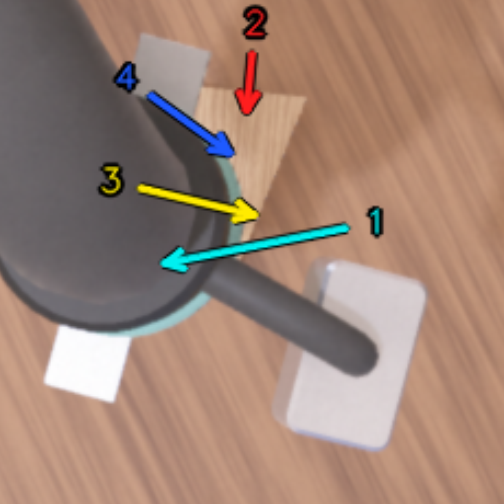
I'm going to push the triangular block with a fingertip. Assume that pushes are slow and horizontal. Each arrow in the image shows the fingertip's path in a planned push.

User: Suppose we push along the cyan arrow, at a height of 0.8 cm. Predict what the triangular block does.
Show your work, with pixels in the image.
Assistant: The push goes from [345, 228] to [165, 263].
In the image, it goes mostly left.
The center of mass is at [241, 158].
The push's line passes below the center of mass.
Pushing left, below the center of mass, turns it clockwise.
Answer: It slides, and turns clockwise by about 30° (seen from above).
